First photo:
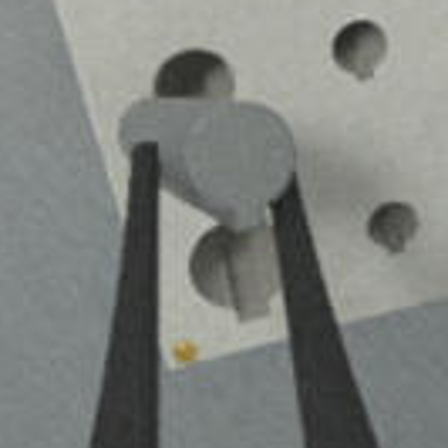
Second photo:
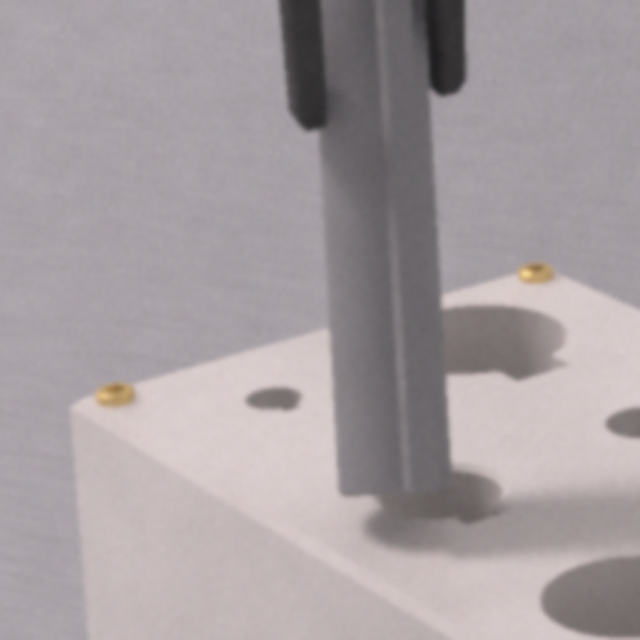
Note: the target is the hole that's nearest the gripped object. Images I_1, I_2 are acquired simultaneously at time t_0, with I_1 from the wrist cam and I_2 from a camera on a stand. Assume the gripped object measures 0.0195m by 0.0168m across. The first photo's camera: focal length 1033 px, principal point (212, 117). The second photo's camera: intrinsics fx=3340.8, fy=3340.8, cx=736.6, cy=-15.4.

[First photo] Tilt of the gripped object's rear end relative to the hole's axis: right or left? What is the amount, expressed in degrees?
right, 10°

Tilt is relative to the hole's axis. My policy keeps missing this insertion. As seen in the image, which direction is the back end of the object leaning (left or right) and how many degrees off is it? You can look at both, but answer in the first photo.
Right, 10 degrees
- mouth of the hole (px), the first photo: (195, 90)

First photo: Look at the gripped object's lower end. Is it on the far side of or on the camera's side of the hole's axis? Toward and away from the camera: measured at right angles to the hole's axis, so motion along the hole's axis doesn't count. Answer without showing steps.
far side

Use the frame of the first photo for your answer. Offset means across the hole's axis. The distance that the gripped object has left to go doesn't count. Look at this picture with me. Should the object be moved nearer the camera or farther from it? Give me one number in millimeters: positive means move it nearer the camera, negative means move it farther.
+6.5 mm
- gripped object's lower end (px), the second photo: (395, 492)
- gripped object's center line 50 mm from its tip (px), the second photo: (376, 153)
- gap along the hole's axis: 5.1 mm
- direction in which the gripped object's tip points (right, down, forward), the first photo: [-0.21, -0.03, 0.98]

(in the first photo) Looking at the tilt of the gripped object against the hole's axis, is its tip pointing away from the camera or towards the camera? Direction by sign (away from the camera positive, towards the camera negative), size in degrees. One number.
19
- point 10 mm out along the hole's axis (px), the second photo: (437, 428)

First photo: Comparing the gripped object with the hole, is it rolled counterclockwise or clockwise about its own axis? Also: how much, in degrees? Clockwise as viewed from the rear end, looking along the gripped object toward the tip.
clockwise, 9°
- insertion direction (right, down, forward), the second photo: [0.02, 0.96, 0.27]
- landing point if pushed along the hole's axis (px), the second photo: (397, 523)

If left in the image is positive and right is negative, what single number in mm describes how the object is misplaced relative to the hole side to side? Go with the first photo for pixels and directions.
+11.1 mm

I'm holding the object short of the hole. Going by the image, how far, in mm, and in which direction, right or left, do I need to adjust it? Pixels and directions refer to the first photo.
11.1 mm, right
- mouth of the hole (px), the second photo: (440, 490)
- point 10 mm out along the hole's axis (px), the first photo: (199, 106)
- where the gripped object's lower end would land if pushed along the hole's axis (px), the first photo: (153, 124)
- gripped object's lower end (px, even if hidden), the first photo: (154, 133)
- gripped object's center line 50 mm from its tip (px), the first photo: (198, 145)

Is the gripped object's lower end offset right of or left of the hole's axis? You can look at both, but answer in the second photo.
left
